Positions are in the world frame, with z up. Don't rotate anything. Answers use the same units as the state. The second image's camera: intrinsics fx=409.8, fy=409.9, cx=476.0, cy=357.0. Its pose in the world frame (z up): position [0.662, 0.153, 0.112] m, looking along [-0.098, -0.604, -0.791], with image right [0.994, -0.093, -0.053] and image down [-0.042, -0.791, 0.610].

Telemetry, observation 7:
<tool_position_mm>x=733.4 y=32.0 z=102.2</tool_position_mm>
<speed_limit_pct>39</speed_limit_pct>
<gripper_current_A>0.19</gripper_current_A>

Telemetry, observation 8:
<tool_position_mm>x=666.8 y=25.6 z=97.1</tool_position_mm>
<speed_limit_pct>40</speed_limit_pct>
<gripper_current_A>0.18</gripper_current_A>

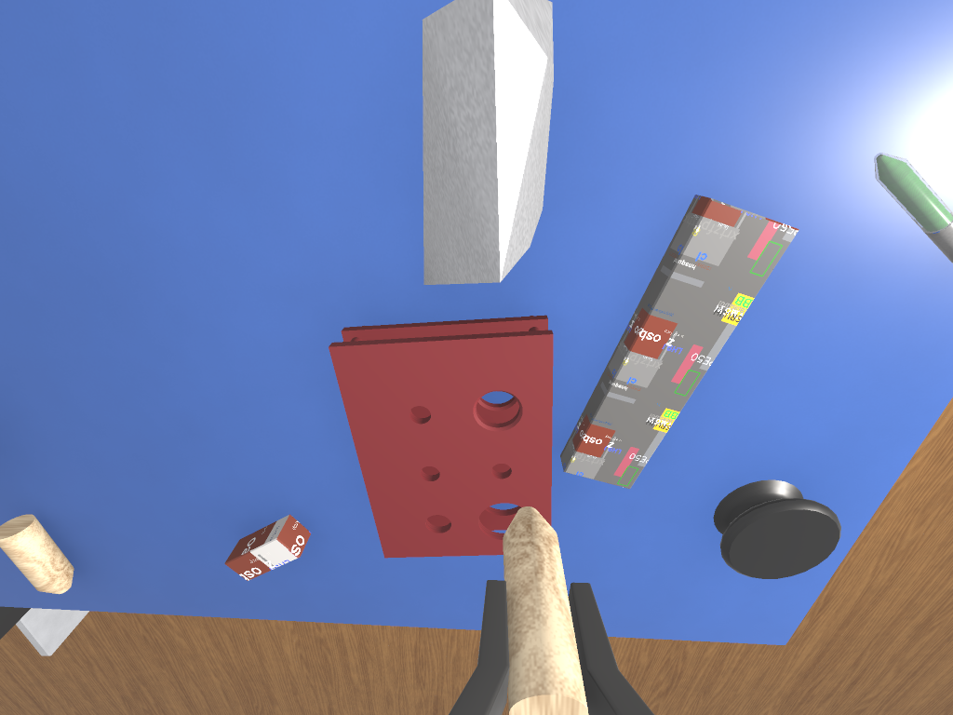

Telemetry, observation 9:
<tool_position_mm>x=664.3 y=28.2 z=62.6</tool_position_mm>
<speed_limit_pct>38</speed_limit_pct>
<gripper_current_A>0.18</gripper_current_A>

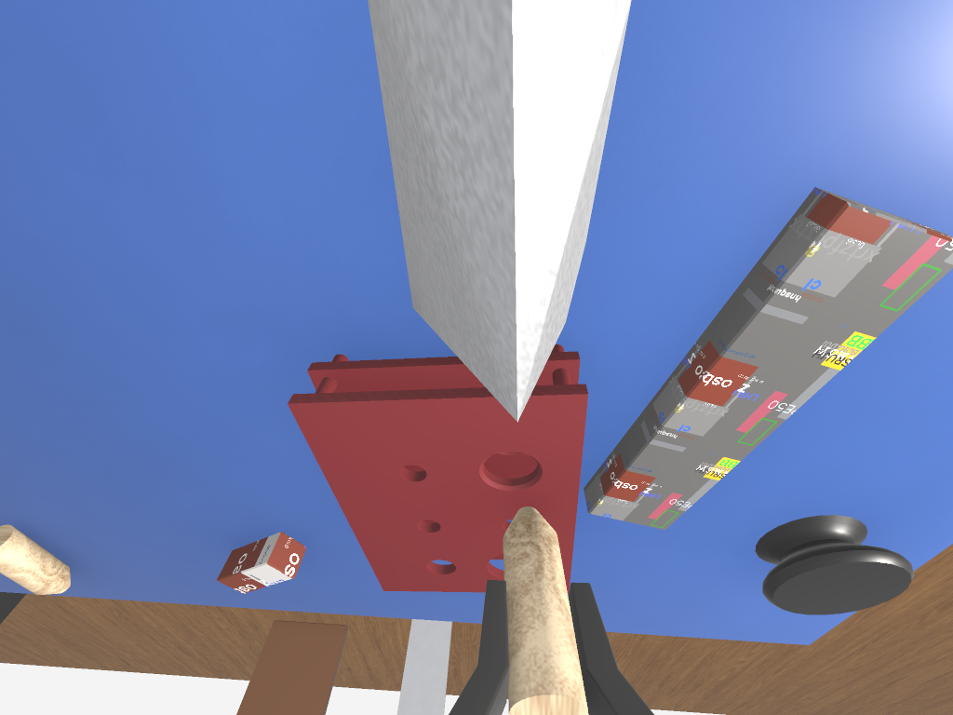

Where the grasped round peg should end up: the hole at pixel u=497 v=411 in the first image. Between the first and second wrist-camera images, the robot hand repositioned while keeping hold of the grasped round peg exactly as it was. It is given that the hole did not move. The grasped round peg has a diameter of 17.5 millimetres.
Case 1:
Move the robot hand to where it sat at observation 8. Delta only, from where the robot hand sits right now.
x=2.5 y=-2.6 z=34.5
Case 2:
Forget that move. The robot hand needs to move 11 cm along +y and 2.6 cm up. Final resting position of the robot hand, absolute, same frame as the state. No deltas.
x=664.3 y=138.2 z=88.6
